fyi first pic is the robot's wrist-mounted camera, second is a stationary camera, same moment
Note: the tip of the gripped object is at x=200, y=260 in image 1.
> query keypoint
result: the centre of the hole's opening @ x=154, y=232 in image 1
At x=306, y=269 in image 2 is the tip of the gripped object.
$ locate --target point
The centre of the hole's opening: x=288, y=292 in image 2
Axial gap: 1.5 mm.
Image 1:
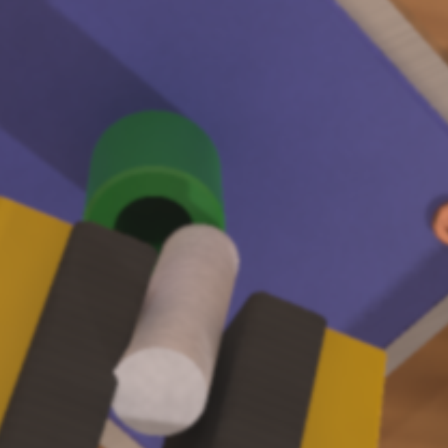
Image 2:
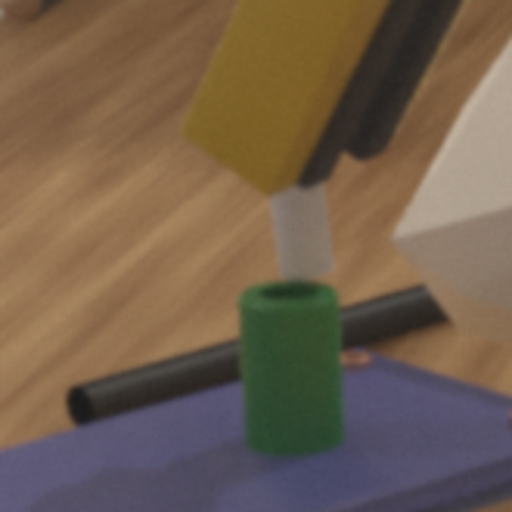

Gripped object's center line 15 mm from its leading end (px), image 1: x=181, y=319
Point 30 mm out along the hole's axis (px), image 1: x=149, y=387
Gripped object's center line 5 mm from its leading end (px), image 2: x=301, y=226
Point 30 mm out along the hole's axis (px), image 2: x=275, y=18
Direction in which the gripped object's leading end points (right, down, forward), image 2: [0.11, 0.94, 0.32]
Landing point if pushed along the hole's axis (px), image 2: x=307, y=283
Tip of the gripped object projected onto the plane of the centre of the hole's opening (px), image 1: x=199, y=254

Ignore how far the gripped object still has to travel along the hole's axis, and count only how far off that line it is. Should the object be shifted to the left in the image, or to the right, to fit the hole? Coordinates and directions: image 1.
It should be shifted to the left.

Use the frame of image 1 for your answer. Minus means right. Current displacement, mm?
-3.4 mm

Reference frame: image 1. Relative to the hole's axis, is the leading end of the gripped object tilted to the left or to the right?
Right

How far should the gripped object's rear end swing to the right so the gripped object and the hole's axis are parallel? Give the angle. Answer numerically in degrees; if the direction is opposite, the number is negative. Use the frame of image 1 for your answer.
+5.6

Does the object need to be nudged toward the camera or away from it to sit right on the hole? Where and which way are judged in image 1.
Toward it

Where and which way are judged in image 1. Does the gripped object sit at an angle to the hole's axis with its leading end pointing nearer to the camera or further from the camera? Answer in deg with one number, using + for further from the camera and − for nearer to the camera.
+3.8

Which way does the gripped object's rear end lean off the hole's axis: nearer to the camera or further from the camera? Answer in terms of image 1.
Nearer
